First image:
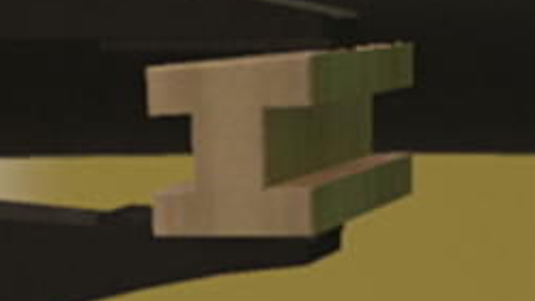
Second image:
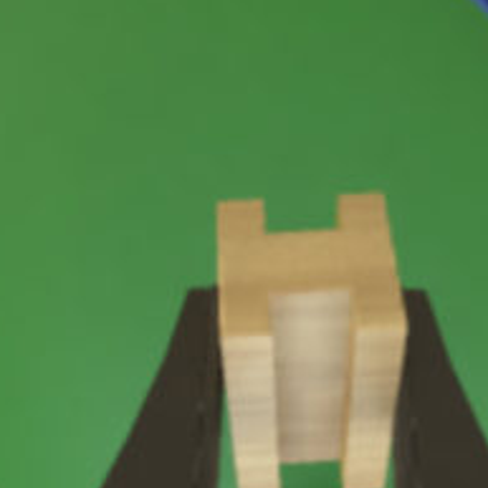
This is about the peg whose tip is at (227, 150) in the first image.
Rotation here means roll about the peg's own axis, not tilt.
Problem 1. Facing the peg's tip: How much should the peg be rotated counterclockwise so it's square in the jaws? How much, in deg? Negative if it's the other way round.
-4.9
